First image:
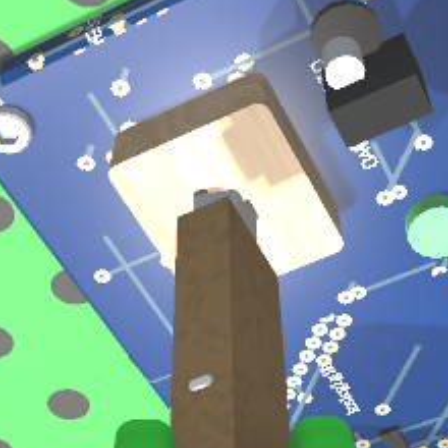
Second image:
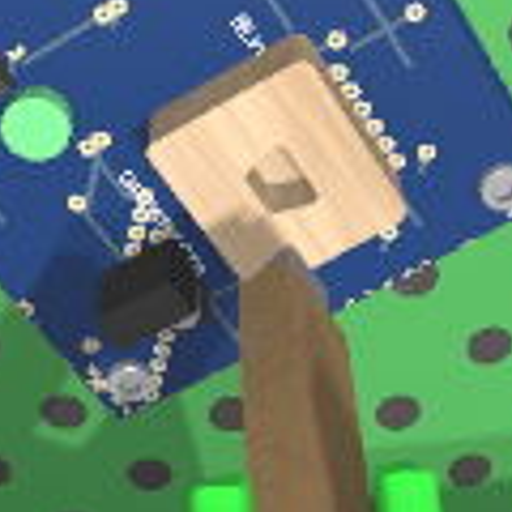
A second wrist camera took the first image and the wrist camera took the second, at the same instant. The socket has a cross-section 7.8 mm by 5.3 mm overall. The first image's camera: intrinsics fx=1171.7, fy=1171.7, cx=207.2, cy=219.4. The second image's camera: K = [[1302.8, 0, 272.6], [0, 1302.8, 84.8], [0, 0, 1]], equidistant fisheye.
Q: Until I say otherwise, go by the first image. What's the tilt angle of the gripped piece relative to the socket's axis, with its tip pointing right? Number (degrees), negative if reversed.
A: -0.1

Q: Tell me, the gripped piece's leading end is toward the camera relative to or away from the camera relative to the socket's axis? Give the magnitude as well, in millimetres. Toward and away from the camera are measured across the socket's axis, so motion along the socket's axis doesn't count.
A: Toward, 5.6 mm

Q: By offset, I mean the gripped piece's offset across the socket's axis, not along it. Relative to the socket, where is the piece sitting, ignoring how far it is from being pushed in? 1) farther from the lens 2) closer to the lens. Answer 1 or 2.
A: 2
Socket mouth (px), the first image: (228, 210)
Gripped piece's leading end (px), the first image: (227, 213)
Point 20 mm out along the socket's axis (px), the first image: (231, 333)
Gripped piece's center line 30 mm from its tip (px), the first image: (233, 434)
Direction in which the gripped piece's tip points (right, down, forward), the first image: [0.00, -0.58, 0.81]
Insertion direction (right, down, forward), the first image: [0.00, -0.59, 0.81]
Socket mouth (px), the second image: (279, 183)
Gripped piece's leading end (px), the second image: (290, 276)
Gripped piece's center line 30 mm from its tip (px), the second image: (311, 493)
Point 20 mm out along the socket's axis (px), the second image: (291, 300)
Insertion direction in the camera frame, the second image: [-0.05, -0.44, 0.90]
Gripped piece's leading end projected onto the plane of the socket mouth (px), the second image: (285, 230)
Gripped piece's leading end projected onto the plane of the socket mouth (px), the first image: (226, 167)
